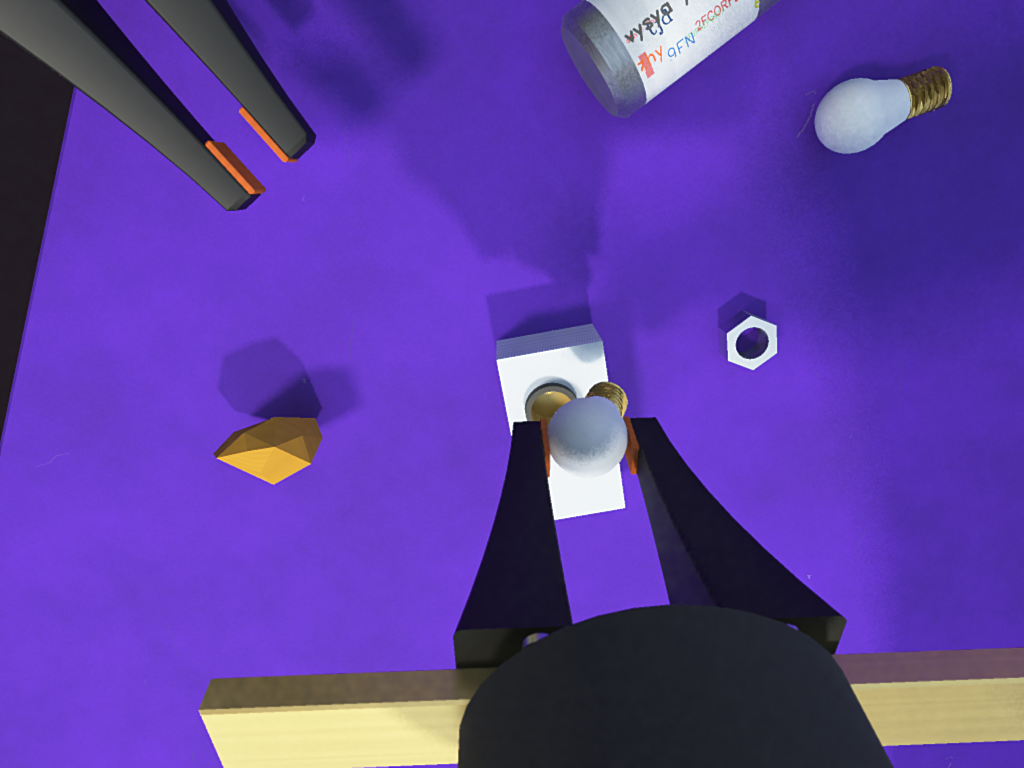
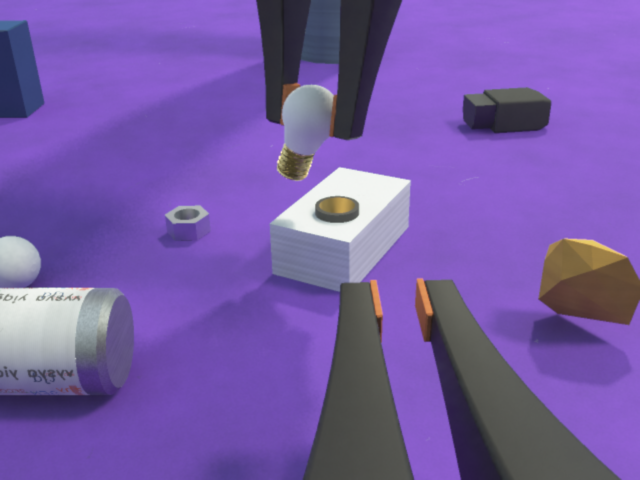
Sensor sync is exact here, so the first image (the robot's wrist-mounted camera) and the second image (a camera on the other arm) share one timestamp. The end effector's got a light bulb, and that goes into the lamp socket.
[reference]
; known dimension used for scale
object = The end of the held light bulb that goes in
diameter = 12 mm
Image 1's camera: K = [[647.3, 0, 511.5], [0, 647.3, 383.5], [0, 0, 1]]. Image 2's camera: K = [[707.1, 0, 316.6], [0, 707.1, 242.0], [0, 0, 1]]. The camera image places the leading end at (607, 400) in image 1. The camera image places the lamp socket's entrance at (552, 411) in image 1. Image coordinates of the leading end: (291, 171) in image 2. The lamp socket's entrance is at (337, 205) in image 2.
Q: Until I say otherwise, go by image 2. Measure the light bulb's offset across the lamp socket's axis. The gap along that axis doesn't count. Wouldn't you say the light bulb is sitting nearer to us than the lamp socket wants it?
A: No
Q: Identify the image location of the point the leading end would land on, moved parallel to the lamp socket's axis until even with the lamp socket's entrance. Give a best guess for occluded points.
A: (292, 203)
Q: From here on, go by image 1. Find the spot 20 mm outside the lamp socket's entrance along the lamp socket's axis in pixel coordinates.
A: (558, 438)
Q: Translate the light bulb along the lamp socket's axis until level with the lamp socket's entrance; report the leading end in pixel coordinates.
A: (600, 384)
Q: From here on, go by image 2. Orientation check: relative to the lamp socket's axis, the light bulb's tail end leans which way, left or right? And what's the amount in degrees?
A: right, 18°
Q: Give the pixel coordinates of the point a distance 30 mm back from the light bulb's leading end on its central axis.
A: (315, 101)
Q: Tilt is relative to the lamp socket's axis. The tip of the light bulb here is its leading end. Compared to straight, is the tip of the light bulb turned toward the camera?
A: No
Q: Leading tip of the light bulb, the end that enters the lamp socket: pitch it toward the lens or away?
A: Toward the lens
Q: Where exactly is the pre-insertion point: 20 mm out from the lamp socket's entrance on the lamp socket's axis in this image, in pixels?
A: (336, 155)
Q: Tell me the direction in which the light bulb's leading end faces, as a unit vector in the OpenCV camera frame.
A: [-0.30, 0.73, 0.62]
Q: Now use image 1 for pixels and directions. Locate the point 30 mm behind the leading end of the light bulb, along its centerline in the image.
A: (582, 446)
